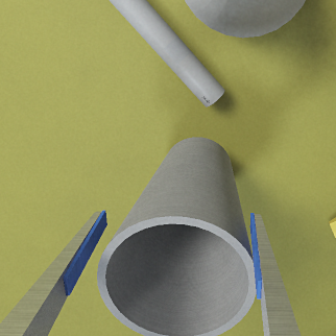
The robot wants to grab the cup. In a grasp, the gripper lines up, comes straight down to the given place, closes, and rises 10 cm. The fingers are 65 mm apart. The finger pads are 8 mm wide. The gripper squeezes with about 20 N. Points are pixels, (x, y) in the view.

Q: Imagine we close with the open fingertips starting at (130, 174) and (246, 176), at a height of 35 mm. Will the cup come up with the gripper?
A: Yes
